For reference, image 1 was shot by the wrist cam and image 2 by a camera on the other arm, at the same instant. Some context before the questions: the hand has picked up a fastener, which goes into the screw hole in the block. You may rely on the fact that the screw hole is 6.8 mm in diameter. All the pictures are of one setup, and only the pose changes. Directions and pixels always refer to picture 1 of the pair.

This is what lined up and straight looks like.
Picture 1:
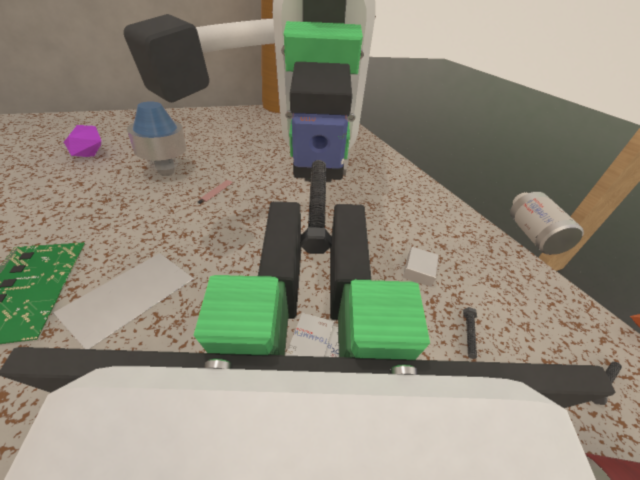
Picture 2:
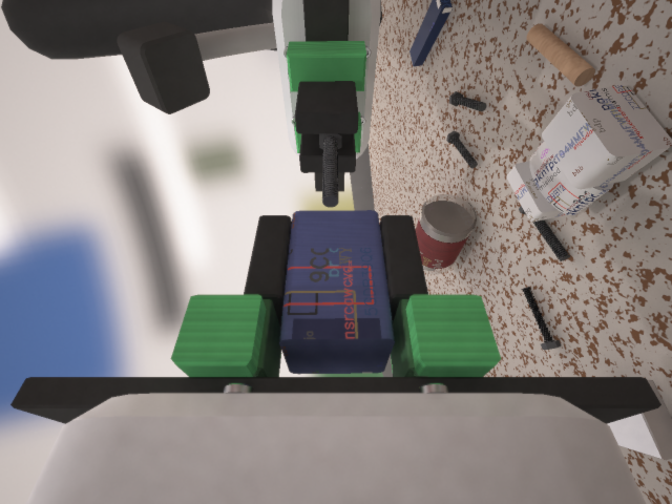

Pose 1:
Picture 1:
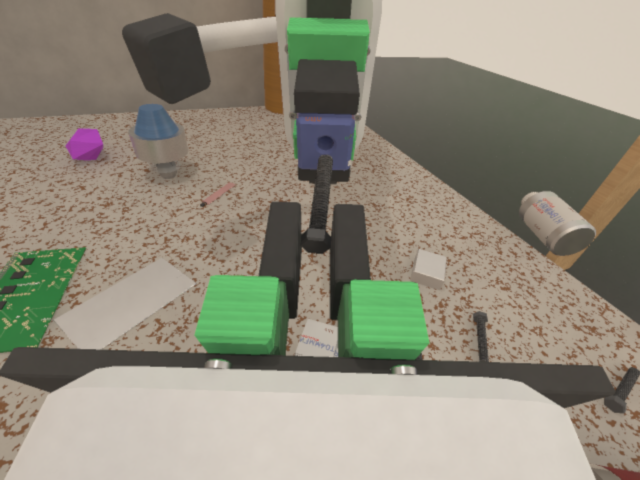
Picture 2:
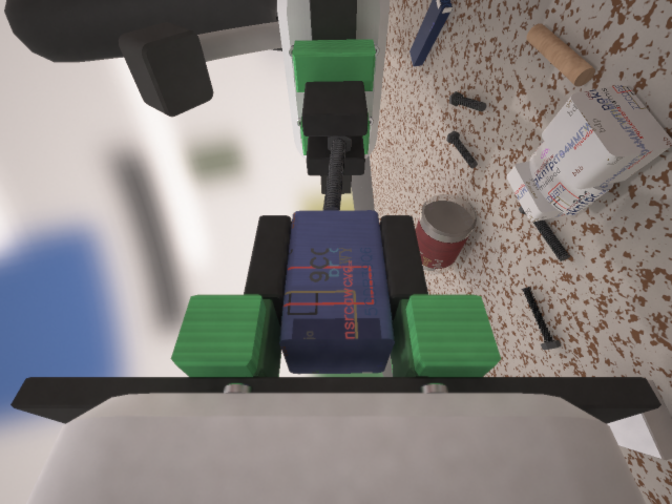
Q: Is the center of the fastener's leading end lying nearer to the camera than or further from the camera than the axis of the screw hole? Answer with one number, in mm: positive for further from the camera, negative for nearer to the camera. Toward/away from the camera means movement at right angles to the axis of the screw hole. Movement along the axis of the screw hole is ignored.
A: 0.2
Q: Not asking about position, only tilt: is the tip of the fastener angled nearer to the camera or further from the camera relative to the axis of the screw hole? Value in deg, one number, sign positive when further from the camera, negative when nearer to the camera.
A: -5
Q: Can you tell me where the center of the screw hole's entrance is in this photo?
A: (325, 145)
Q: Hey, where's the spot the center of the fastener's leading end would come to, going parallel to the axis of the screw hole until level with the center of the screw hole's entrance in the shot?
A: (325, 145)
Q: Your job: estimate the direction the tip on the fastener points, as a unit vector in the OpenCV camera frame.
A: [0.09, -0.84, 0.54]

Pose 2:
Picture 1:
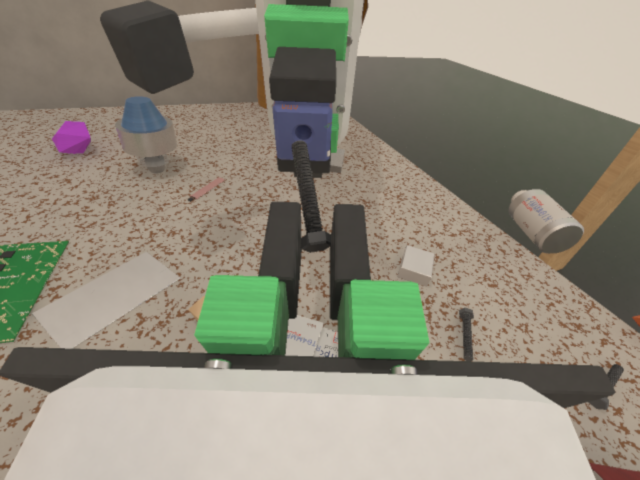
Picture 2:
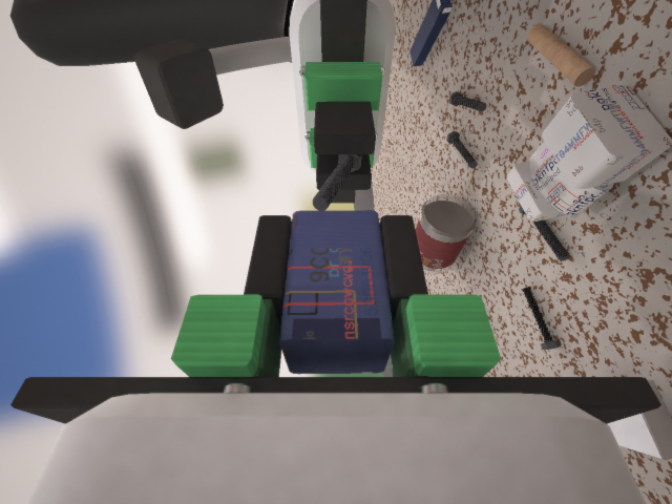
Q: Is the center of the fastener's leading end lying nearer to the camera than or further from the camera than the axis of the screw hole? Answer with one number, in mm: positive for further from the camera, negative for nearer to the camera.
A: -3.5
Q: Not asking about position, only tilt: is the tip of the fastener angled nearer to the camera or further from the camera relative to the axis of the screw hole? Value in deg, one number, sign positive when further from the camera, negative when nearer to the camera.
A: -17
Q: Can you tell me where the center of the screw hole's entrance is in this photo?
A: (303, 134)
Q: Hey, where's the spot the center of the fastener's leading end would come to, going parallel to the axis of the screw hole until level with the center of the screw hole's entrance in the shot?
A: (300, 126)
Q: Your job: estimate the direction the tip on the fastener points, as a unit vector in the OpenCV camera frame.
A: [-0.17, -0.93, 0.32]

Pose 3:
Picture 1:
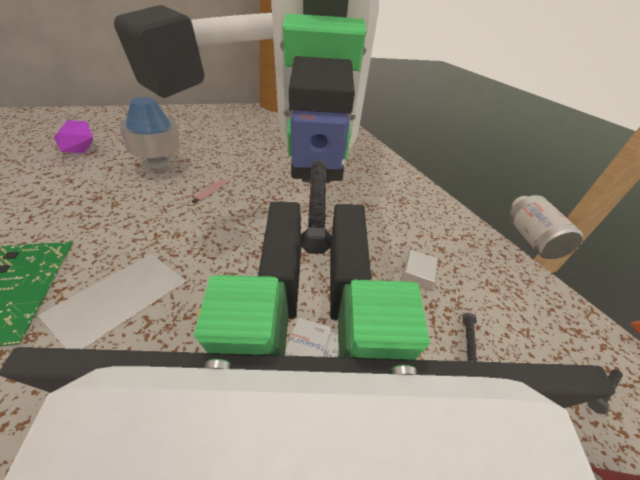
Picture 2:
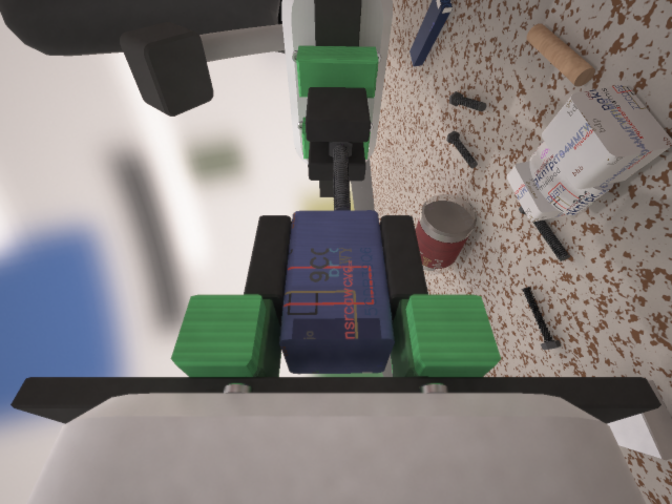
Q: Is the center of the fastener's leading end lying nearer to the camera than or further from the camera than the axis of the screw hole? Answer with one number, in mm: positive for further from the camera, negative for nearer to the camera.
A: 4.1
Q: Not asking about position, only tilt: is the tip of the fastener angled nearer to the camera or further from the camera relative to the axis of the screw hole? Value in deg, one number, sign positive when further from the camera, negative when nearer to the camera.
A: 0
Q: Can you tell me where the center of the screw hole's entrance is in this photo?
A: (319, 143)
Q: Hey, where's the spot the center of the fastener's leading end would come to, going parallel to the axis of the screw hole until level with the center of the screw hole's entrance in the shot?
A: (319, 151)
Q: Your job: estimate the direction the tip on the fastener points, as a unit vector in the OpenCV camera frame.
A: [0.02, -0.79, 0.61]
